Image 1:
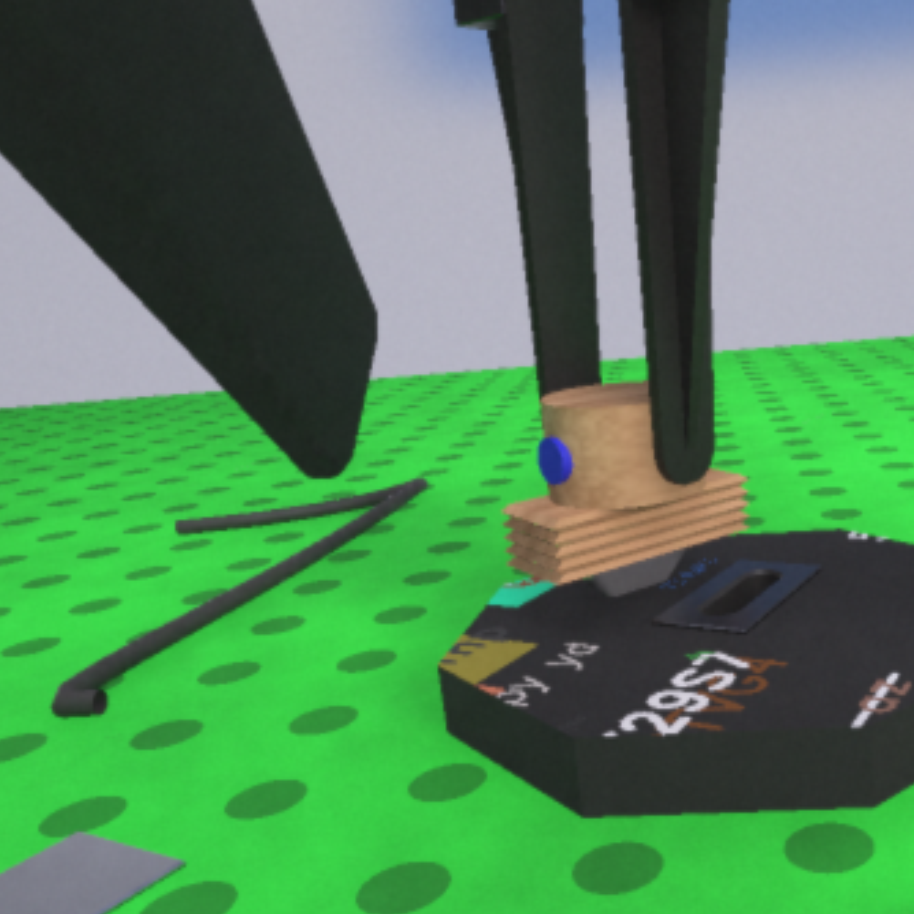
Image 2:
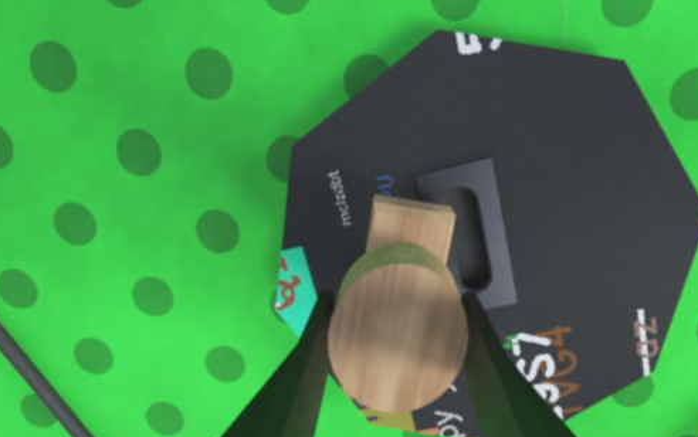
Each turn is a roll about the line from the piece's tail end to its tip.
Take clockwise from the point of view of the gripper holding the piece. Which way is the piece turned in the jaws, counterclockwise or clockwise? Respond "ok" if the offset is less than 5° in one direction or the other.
clockwise
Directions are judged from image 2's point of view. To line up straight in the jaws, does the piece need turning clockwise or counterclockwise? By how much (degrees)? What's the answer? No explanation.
counterclockwise, 8°
